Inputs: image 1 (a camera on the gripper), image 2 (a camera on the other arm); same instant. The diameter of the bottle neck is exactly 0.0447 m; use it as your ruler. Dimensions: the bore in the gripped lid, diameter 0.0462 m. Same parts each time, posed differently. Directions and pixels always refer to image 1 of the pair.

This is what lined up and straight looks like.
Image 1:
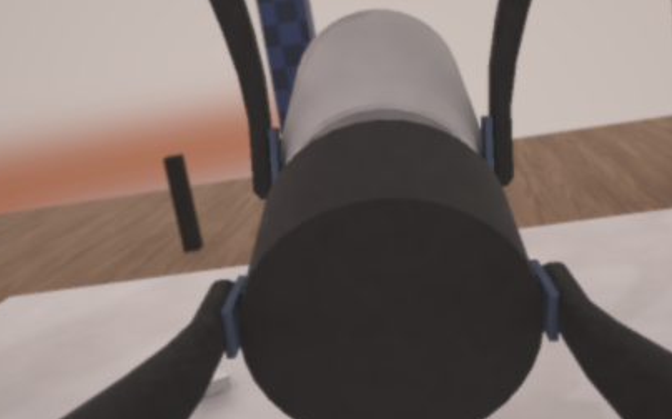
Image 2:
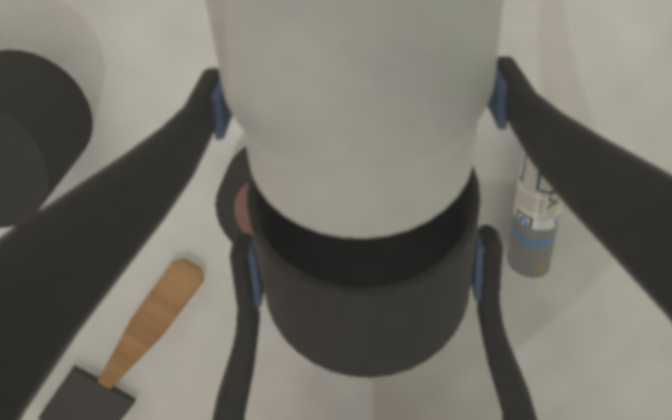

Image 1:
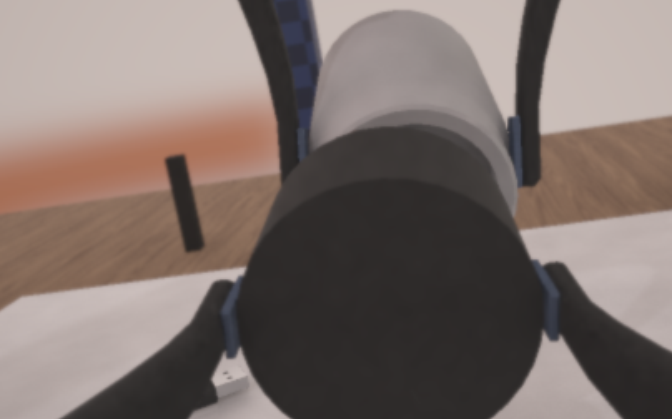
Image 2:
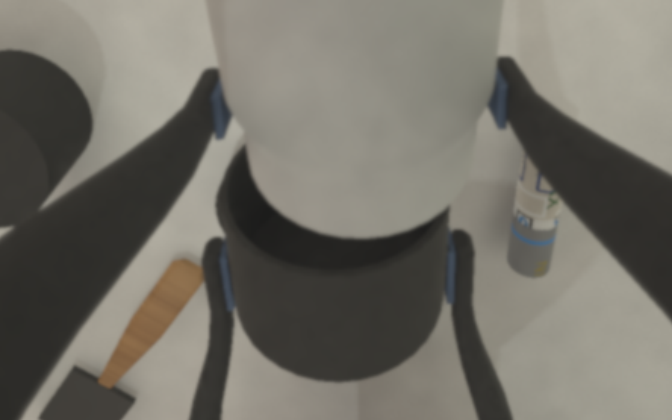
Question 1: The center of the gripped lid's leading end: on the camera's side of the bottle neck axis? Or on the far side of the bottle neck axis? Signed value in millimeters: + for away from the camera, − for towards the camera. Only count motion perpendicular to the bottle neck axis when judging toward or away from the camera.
+1.6
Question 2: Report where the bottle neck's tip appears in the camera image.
x=414, y=203
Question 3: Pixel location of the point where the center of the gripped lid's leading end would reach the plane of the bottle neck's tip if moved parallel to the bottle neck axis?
x=387, y=212

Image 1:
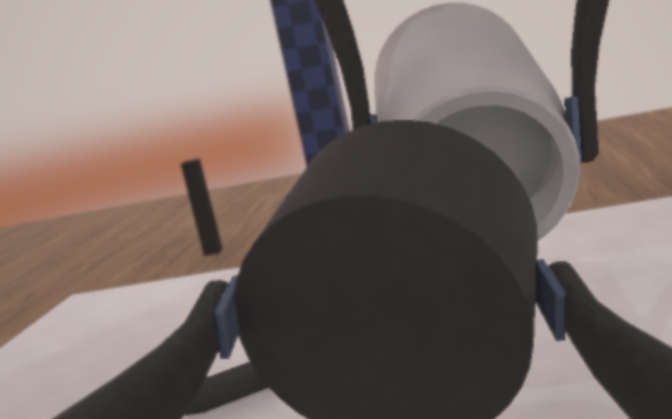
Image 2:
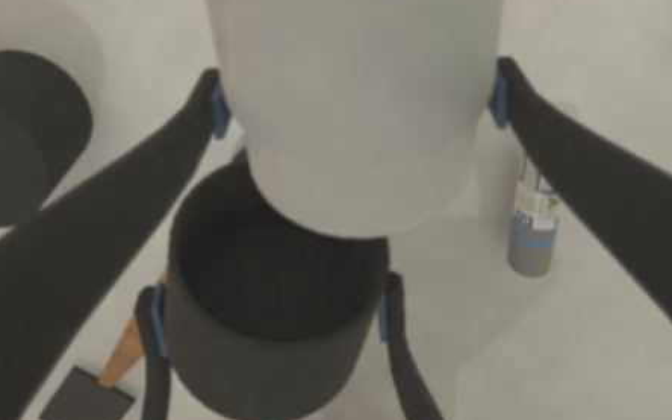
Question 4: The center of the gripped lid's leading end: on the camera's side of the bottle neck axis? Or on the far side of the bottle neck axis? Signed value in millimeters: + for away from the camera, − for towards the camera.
-5.5
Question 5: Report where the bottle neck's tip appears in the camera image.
x=484, y=180
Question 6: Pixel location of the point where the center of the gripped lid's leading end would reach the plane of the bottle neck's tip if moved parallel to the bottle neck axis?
x=404, y=175

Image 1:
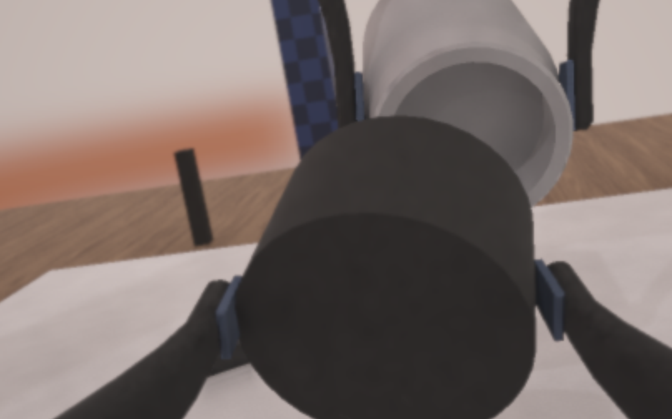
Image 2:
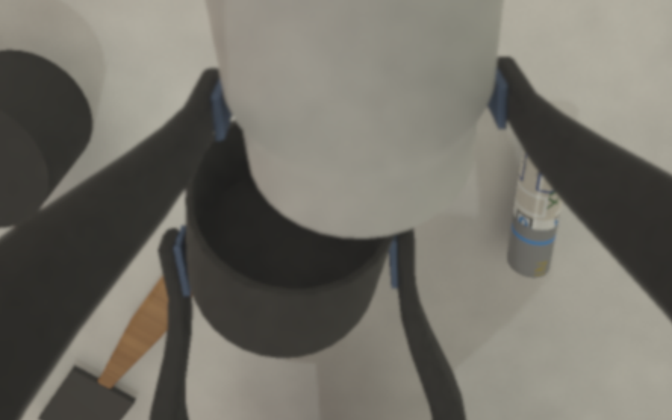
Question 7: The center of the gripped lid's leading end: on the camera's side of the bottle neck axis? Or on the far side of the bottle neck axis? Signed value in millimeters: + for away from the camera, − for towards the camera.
+4.7
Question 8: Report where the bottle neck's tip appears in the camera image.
x=471, y=143
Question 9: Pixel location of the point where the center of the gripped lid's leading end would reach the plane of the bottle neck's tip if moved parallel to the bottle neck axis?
x=401, y=176

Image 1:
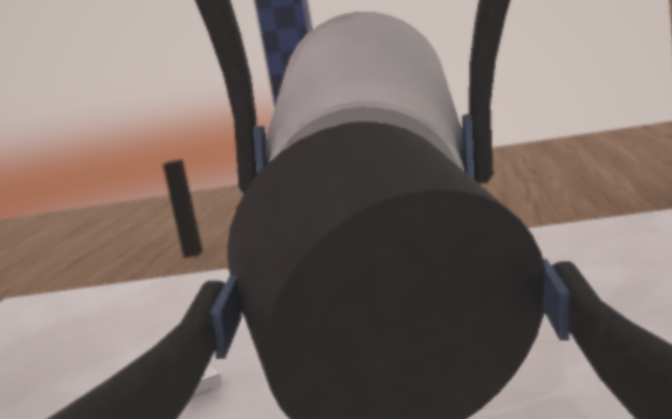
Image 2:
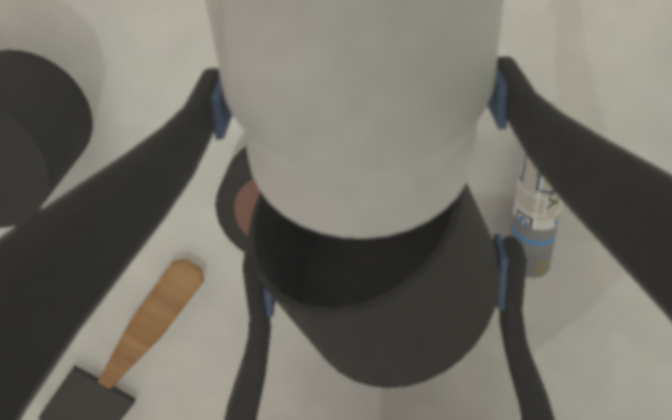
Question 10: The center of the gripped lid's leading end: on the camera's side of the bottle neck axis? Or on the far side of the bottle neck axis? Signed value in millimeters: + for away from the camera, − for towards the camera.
-0.3
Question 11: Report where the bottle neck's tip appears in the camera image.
x=365, y=199
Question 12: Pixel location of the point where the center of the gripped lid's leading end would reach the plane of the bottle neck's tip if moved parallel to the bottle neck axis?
x=353, y=198

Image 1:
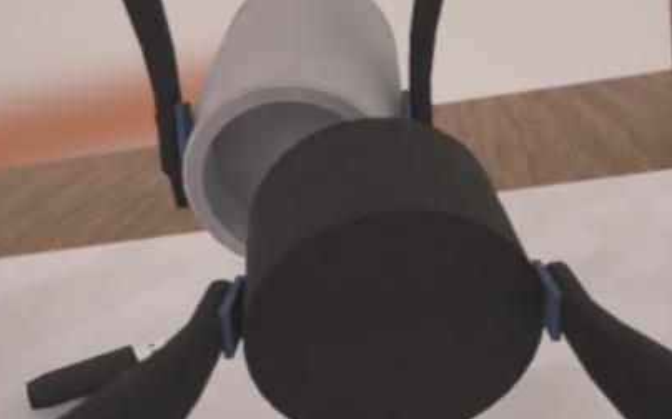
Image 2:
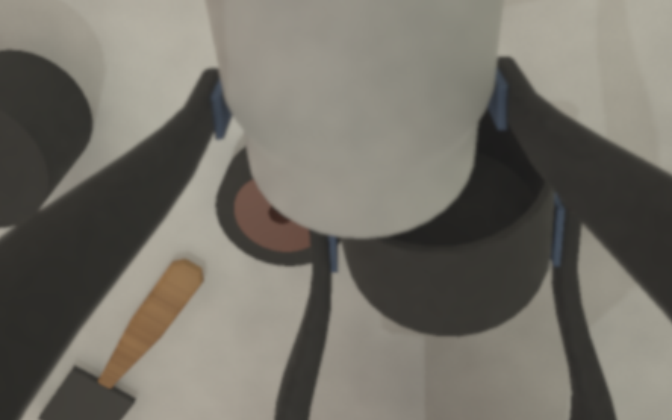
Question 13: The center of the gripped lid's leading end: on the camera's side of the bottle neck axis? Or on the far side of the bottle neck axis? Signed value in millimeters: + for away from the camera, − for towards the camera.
+3.7
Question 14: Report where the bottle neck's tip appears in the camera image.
x=292, y=184
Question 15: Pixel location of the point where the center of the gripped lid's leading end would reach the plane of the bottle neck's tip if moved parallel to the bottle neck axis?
x=373, y=204
